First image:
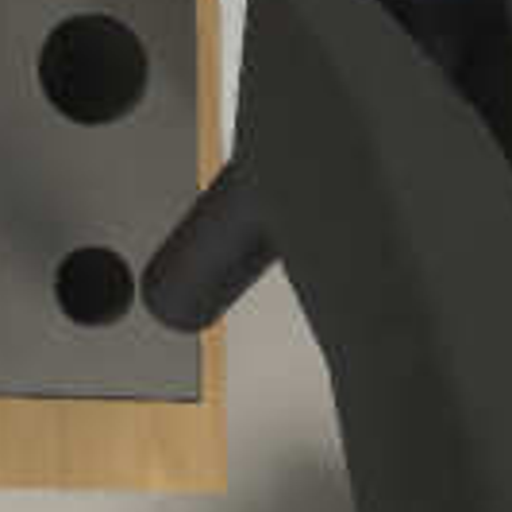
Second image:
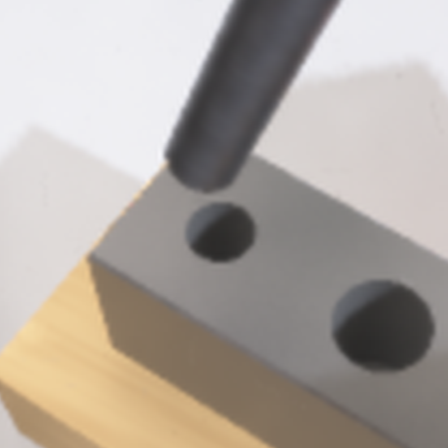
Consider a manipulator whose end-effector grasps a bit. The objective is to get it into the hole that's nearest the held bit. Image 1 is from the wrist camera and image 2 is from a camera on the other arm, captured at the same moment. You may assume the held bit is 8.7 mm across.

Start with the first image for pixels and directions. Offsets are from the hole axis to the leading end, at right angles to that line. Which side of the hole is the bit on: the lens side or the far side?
the far side

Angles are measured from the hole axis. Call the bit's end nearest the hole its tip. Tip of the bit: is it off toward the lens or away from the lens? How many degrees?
Away from the lens, 7°

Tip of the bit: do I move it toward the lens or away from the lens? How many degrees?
Toward the lens, 7°

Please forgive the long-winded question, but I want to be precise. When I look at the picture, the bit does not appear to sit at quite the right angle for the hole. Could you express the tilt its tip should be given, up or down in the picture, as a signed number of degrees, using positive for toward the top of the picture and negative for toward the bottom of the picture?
+17°

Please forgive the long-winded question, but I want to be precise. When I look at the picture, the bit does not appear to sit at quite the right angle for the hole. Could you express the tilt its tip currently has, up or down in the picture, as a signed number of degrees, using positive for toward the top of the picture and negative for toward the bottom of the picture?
-17°
